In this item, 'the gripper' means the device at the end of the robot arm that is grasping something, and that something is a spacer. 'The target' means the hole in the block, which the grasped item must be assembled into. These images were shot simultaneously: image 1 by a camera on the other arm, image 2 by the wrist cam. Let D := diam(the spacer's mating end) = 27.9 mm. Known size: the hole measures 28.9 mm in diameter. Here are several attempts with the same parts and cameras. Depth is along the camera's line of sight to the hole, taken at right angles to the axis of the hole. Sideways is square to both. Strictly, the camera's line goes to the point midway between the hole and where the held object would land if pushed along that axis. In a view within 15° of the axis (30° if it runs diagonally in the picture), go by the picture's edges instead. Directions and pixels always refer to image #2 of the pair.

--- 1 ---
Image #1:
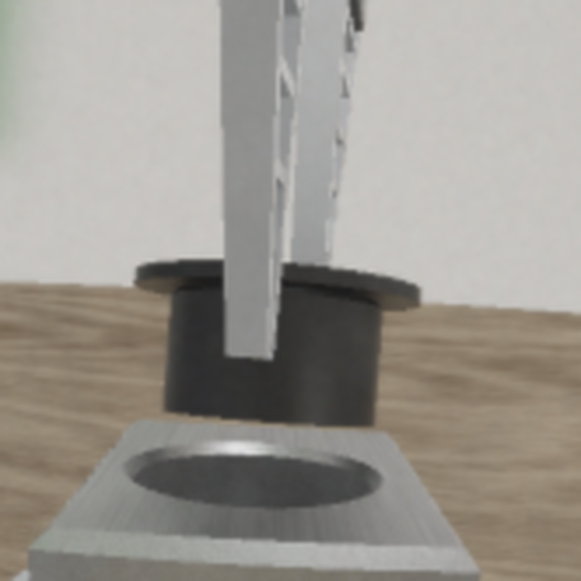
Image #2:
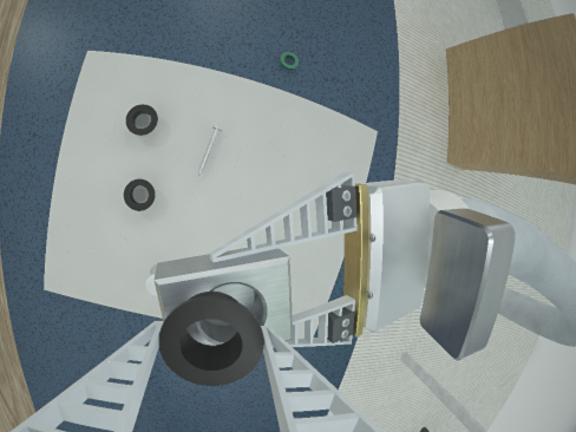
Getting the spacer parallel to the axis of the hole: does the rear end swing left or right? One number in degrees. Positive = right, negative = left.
8

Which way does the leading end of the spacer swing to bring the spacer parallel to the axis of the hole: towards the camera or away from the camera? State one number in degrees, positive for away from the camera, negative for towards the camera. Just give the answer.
-2

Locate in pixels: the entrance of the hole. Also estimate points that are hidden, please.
(232, 316)

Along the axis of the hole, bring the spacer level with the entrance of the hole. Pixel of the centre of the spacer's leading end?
(210, 317)

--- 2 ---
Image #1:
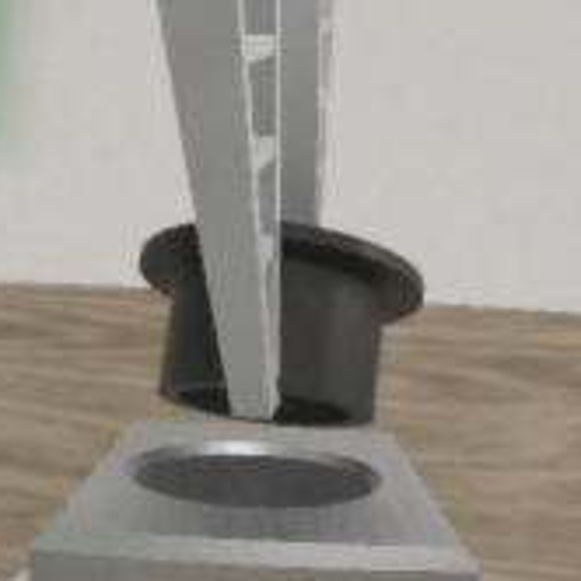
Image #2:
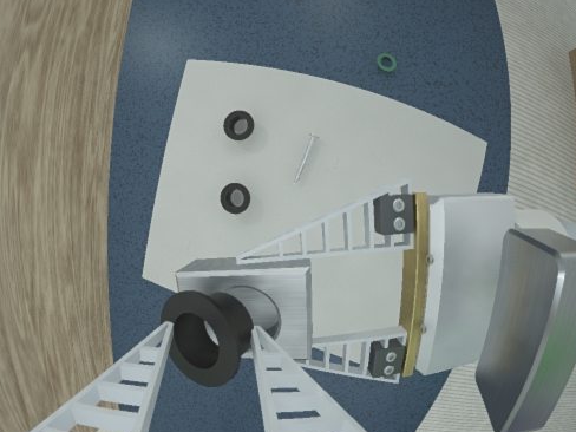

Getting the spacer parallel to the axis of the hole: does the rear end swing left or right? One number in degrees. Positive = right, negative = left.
19

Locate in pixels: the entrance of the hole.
(244, 320)

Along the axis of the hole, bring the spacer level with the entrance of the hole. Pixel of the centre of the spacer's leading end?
(229, 318)

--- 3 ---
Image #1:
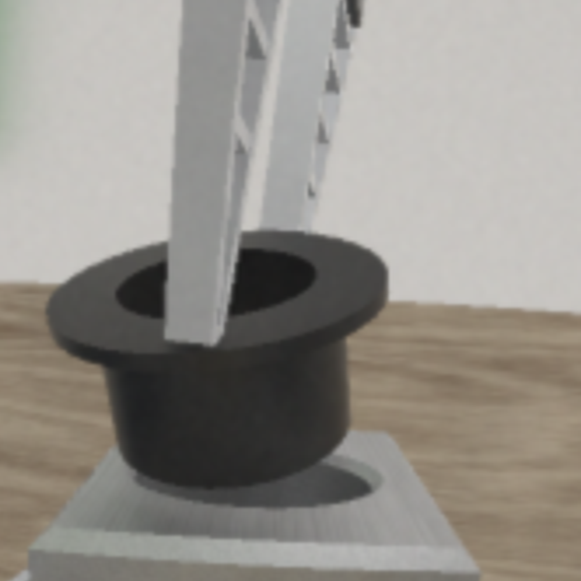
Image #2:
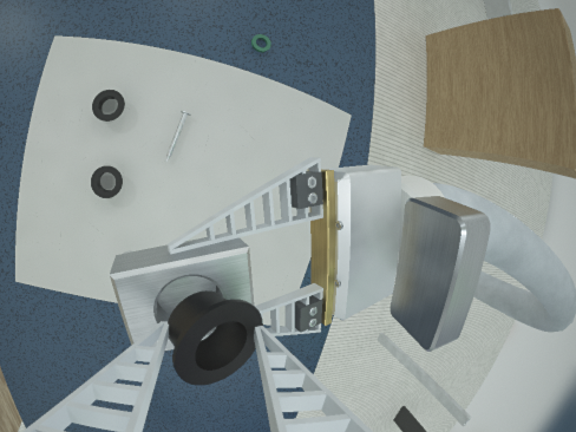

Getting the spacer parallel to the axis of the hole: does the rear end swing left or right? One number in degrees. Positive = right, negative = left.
-17

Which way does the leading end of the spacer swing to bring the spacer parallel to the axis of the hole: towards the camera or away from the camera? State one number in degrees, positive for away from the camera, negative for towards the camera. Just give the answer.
10

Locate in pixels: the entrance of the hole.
(191, 309)

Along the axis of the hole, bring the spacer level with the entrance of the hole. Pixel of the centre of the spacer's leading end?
(196, 313)

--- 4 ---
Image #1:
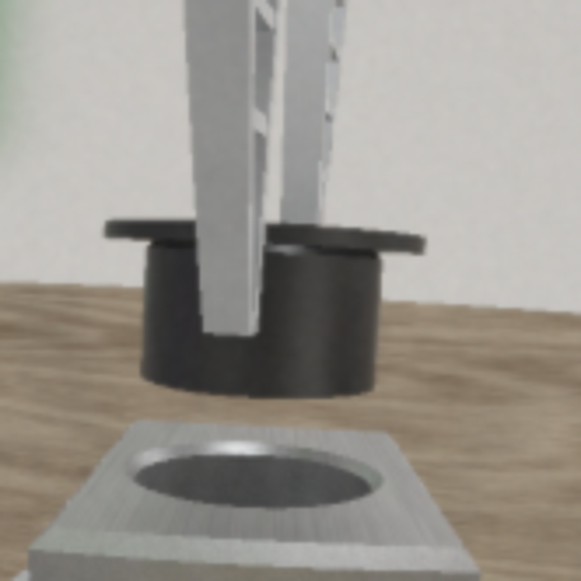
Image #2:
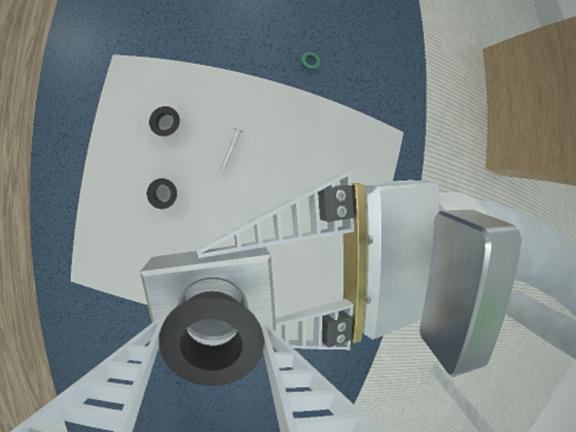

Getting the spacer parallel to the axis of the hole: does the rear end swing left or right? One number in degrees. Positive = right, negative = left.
0

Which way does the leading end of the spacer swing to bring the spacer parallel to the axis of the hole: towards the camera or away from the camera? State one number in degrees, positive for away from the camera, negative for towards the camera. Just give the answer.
0

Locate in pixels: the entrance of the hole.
(212, 310)

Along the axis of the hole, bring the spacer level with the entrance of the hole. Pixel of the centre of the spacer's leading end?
(212, 310)

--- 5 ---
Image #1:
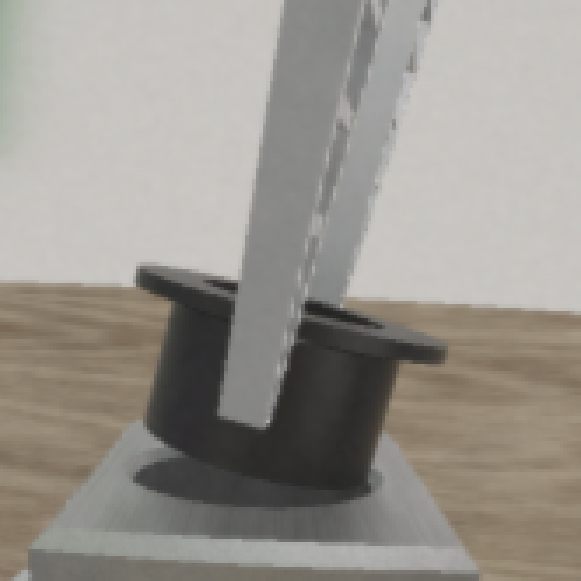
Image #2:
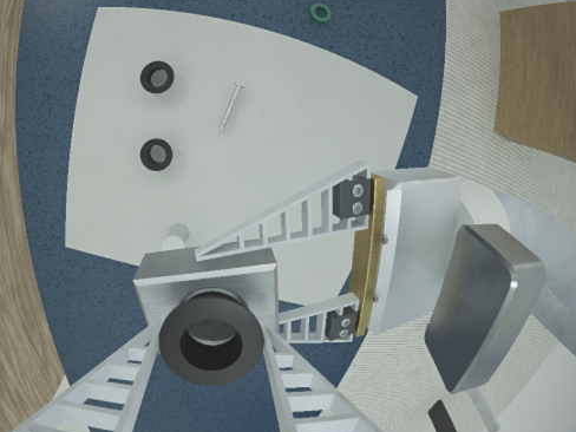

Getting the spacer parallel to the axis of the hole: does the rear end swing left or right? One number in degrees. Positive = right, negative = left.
1

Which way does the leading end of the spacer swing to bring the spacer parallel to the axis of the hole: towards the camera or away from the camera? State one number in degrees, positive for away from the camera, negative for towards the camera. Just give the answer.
-12

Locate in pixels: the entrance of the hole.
(212, 318)

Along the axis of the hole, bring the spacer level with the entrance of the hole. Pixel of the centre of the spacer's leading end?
(212, 317)
